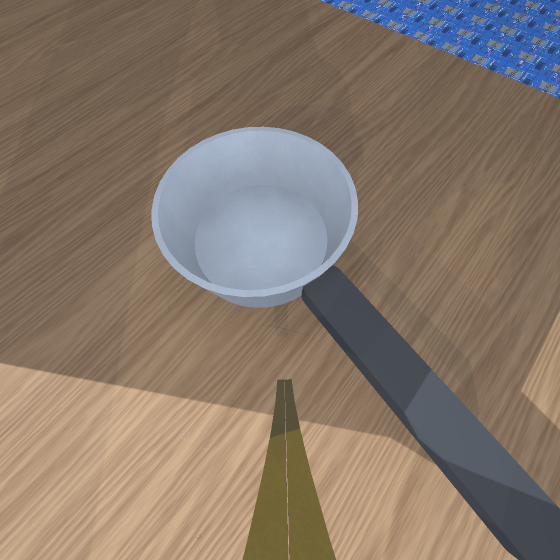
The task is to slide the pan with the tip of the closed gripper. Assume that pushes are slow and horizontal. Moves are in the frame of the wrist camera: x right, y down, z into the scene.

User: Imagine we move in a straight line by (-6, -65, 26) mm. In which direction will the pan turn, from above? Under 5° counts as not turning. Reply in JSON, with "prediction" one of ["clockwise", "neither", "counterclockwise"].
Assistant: {"prediction": "neither"}

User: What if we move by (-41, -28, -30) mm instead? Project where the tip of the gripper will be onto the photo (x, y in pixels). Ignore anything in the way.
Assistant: (171, 349)

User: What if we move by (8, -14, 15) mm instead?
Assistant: (299, 353)

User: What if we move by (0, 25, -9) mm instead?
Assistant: (285, 456)

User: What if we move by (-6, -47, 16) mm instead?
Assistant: (272, 290)
